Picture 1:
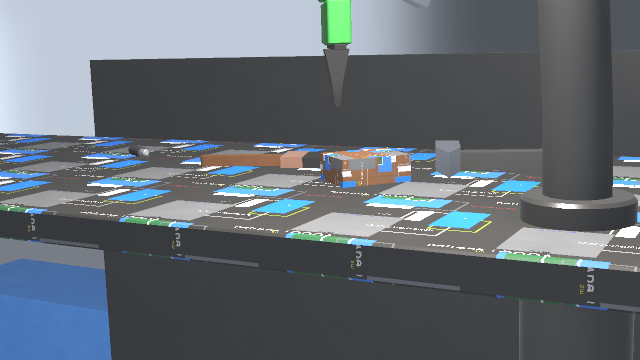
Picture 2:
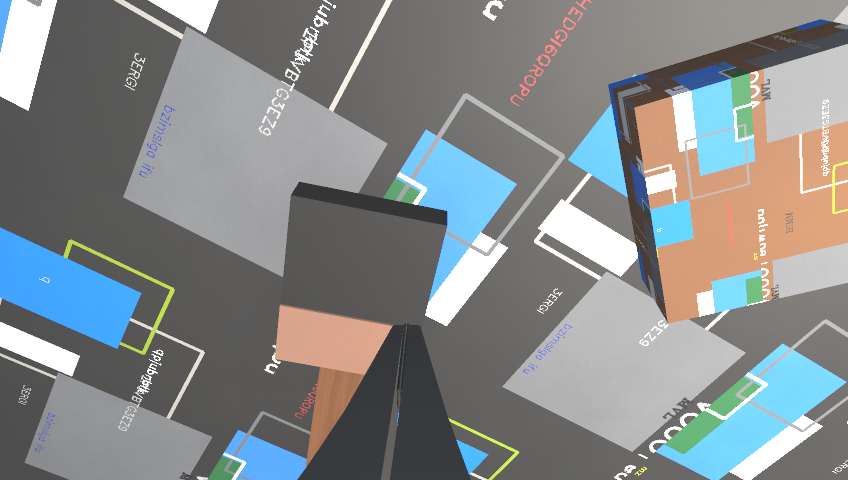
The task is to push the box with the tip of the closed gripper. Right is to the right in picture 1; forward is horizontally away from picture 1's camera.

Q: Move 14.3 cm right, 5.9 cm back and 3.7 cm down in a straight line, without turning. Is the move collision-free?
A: Yes
